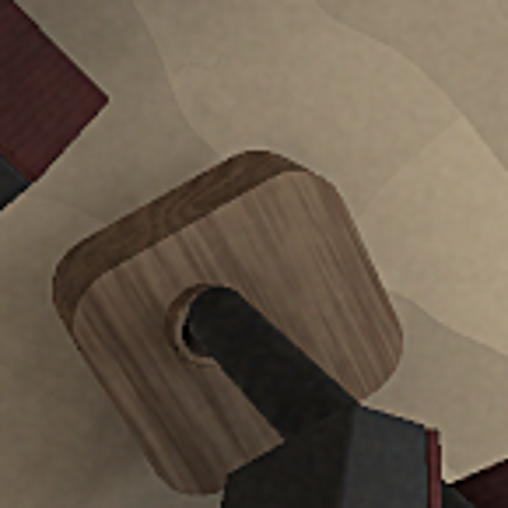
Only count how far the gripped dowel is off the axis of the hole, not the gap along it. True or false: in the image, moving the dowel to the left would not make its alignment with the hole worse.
False

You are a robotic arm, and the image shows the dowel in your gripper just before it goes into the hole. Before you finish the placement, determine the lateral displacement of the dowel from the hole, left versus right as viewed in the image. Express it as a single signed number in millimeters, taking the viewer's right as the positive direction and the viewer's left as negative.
-1.3 mm

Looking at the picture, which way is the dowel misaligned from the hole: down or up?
Up

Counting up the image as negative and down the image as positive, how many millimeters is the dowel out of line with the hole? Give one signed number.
-5.5 mm

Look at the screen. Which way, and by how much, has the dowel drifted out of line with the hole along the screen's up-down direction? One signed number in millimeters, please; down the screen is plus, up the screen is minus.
-5.5 mm
